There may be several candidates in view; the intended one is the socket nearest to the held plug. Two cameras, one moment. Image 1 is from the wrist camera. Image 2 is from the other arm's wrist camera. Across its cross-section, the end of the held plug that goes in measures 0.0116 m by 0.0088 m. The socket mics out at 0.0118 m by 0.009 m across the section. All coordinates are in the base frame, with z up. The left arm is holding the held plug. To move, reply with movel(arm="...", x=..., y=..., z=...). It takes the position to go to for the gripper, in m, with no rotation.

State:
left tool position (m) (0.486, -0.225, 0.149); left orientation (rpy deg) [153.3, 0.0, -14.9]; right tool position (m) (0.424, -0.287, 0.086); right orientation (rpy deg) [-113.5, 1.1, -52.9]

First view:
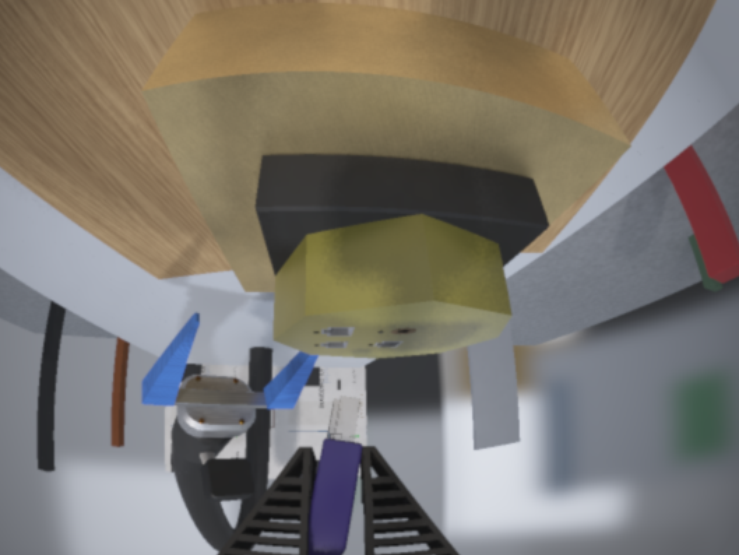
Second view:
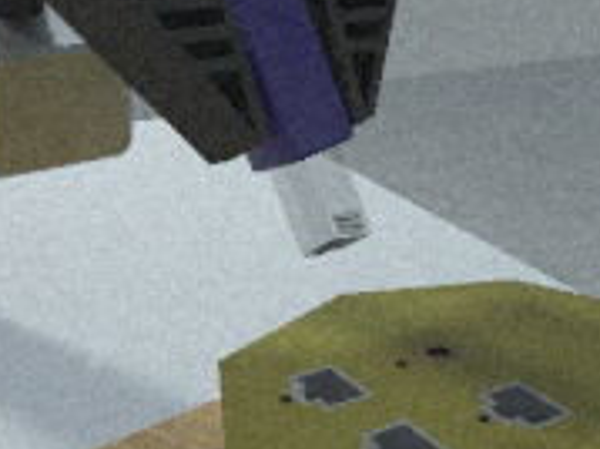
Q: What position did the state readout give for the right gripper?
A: (0.424, -0.287, 0.086)
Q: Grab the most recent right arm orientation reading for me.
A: [-113.5, 1.1, -52.9]
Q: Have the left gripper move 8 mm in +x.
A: movel(arm="left", x=0.494, y=-0.225, z=0.149)
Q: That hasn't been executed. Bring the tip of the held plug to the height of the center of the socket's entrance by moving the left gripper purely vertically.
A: movel(arm="left", x=0.486, y=-0.225, z=0.124)
